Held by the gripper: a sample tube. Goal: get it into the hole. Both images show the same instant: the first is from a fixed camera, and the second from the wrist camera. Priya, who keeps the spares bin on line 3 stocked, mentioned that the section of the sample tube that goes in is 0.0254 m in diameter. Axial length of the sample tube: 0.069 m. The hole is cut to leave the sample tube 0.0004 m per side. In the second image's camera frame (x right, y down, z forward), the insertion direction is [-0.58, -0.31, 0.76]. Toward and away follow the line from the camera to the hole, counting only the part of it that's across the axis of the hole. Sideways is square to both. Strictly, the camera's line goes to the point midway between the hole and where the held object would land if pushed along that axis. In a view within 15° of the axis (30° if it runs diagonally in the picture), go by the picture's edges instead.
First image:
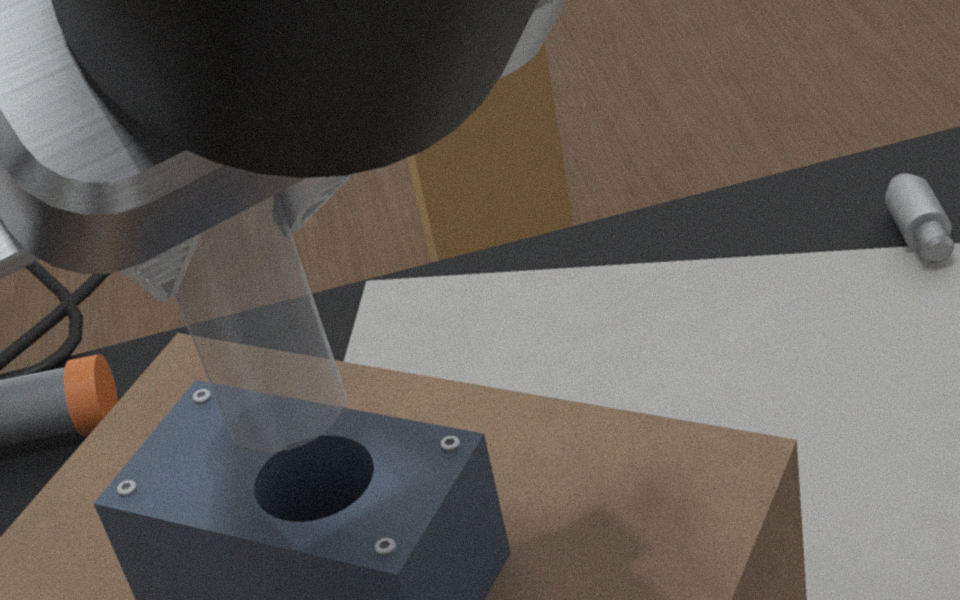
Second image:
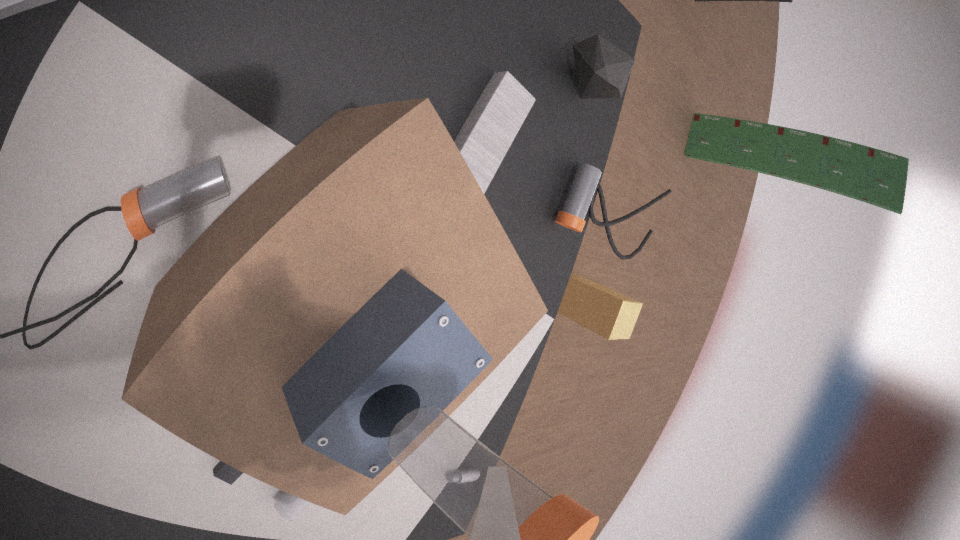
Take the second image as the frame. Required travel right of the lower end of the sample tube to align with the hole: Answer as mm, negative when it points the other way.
-2.8
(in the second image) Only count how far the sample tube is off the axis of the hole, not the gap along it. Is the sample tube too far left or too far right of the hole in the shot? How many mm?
Right, 2.8 mm
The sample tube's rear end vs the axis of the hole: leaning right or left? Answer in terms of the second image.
Right
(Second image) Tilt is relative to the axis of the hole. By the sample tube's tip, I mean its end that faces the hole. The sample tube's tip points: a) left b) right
a
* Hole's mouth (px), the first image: (313, 477)
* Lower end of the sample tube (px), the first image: (289, 417)
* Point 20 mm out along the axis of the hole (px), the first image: (291, 407)
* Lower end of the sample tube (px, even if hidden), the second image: (416, 433)
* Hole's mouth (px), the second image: (390, 412)
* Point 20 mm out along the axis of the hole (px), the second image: (415, 444)
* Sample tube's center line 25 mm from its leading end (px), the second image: (460, 474)
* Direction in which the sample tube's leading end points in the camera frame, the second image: [-0.66, -0.28, 0.70]
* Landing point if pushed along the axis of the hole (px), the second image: (397, 409)
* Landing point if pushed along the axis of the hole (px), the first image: (306, 470)
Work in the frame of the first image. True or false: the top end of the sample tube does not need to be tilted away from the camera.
True
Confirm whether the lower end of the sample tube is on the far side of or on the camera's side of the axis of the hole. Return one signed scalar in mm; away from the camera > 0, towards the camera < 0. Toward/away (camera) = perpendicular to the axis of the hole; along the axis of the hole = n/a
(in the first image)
2.7
